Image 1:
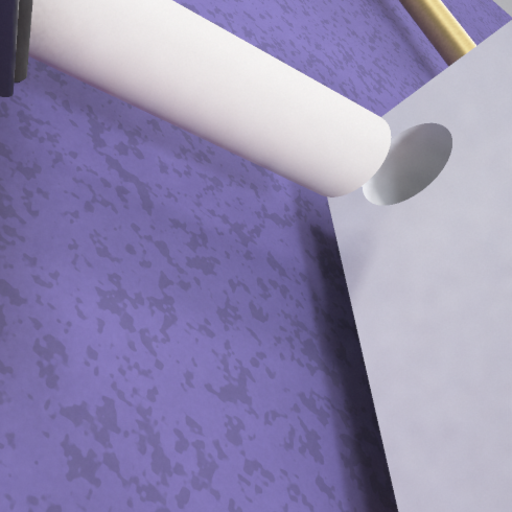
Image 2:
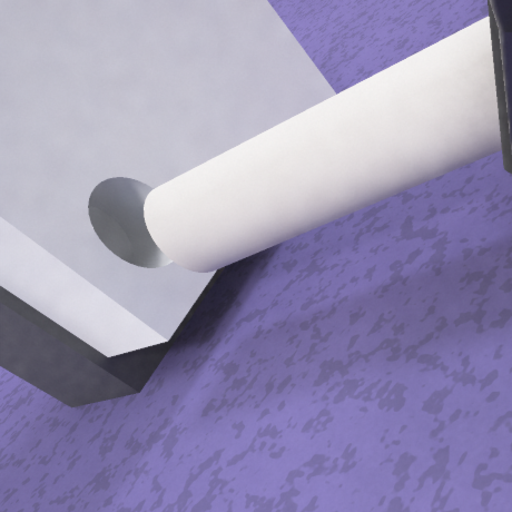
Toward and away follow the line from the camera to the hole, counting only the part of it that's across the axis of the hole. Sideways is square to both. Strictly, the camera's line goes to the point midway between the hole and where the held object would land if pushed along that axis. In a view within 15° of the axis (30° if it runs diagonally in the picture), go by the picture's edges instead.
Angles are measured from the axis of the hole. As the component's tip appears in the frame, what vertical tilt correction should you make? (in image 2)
Tip tilted up
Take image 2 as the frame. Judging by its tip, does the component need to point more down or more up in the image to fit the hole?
up
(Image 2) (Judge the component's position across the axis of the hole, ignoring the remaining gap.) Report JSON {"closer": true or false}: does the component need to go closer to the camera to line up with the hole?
{"closer": true}
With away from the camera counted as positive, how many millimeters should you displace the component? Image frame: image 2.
-1.0 mm
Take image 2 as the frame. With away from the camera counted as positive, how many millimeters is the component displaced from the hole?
1.0 mm
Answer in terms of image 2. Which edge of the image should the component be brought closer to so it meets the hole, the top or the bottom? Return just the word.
top
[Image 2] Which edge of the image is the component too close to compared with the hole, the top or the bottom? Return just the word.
bottom
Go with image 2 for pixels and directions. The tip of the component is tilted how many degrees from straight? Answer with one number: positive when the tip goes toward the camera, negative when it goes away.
+6.5°
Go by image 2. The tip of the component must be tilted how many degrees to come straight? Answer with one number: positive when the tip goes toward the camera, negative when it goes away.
-6.5°
